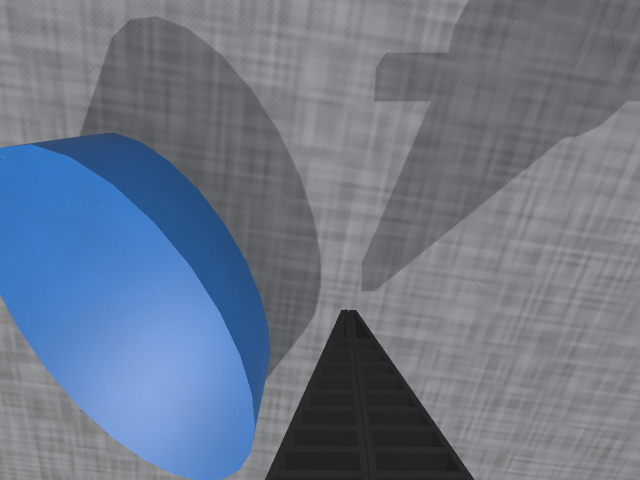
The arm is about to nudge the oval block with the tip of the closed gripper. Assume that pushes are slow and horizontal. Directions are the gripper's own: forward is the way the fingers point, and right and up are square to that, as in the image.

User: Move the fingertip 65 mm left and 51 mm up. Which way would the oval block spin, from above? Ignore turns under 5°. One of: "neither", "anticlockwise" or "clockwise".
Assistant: anticlockwise

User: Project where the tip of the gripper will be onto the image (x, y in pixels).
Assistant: (164, 197)

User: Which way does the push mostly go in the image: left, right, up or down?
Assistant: left

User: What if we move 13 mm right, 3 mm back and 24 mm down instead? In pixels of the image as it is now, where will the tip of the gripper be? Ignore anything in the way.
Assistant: (378, 380)

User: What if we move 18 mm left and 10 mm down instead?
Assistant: (302, 346)
